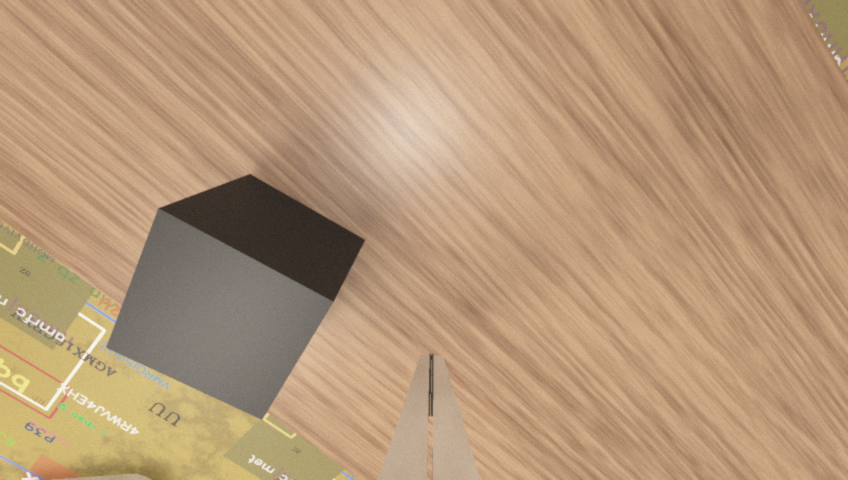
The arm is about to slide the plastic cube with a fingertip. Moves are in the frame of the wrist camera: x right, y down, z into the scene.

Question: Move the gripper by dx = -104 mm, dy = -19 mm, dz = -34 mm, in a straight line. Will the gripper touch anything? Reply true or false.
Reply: true
